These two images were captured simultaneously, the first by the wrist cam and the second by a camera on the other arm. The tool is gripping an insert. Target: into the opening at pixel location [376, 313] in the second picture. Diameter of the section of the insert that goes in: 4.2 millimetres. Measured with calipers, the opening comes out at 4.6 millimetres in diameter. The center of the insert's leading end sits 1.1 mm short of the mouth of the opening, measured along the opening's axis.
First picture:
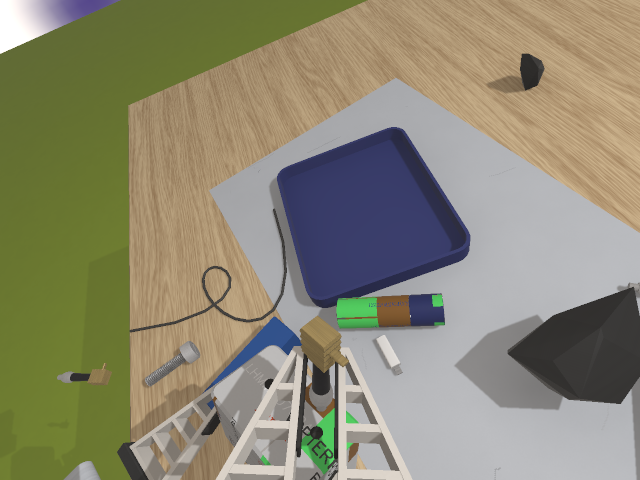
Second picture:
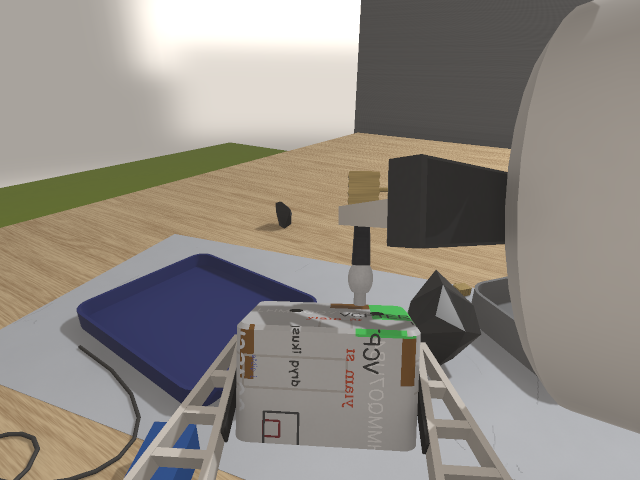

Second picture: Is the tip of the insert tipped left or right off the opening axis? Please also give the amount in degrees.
0.0°

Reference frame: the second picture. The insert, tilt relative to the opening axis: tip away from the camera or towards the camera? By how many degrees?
0.0°

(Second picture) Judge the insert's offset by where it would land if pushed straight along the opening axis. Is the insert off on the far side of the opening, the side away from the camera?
Yes
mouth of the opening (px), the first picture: [316, 432]
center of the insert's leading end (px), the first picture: [321, 406]
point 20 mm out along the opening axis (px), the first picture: [315, 404]
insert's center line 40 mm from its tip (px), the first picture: [320, 342]
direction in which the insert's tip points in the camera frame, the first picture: [0.01, 0.77, 0.64]
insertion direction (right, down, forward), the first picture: [0.01, 0.77, 0.64]
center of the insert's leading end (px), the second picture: [359, 304]
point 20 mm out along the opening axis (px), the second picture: [379, 252]
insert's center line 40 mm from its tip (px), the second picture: [363, 188]
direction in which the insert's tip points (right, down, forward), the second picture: [-0.03, 1.00, 0.06]
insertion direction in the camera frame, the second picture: [-0.03, 1.00, 0.06]
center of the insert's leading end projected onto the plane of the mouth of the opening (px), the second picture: [359, 307]
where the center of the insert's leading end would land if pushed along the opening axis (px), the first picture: [321, 407]

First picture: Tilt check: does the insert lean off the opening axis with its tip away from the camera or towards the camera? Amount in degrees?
0.0°

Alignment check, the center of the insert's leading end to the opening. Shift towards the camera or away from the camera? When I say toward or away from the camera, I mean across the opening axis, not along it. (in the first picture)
towards

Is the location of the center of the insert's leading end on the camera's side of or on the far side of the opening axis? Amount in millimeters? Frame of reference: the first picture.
far side, 9 mm
